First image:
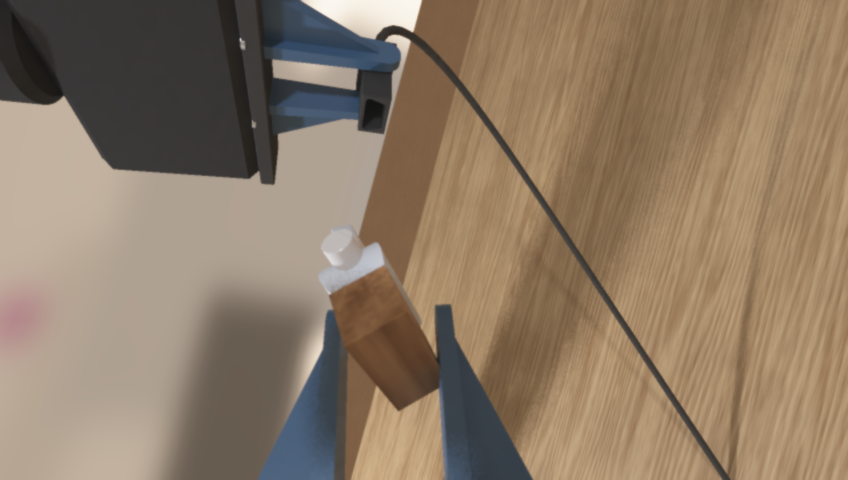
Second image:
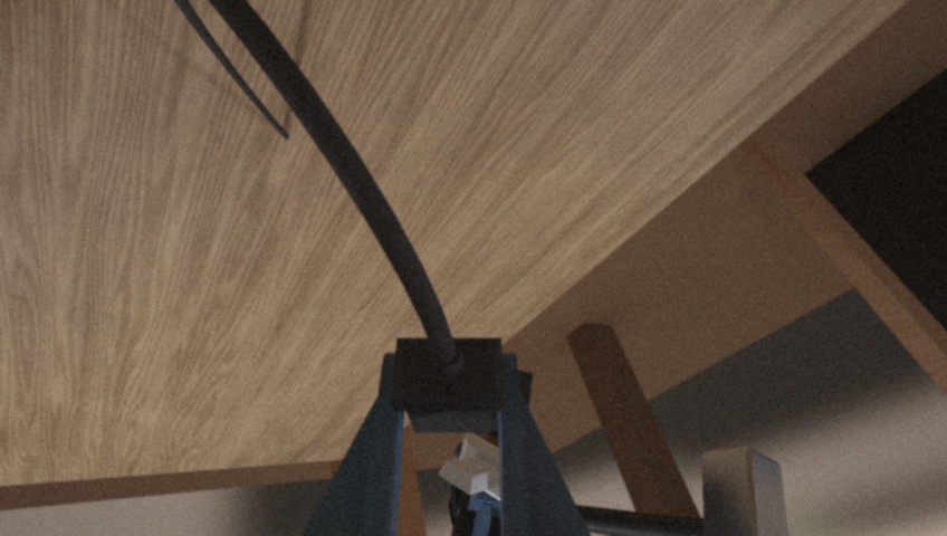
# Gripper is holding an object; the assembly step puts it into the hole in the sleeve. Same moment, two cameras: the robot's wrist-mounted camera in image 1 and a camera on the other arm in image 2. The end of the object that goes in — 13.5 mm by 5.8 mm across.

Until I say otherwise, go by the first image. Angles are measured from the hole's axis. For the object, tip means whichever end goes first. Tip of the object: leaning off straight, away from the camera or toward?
Away
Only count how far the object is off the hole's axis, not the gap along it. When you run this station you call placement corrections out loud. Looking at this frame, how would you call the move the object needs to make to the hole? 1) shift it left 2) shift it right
2
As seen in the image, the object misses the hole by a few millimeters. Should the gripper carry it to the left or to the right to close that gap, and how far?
To the right, 6.0 mm
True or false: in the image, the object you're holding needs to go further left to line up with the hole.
False
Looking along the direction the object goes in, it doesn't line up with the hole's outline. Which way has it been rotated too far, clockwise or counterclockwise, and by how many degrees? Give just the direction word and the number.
counterclockwise 29
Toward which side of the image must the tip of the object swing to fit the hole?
Right
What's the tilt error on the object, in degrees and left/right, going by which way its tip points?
16° left
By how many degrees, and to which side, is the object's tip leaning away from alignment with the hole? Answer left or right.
16 degrees, left
